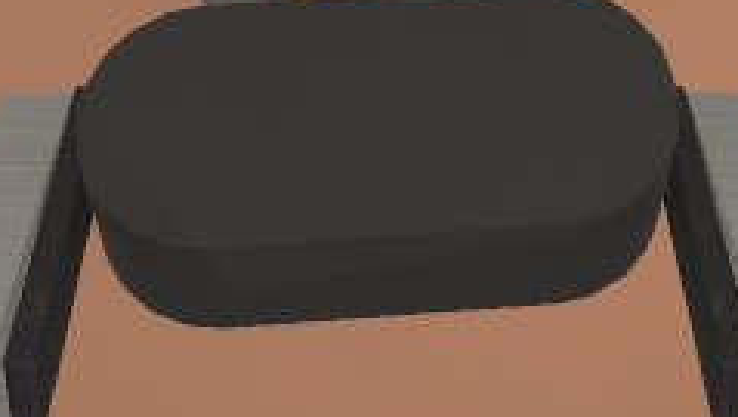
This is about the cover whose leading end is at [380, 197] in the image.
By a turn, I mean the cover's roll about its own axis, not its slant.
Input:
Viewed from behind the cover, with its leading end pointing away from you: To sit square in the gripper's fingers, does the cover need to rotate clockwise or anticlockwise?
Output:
clockwise
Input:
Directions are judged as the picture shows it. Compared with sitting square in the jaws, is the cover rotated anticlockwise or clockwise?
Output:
anticlockwise
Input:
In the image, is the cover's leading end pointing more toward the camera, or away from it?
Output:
away
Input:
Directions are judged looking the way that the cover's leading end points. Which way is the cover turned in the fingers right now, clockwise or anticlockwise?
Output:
anticlockwise
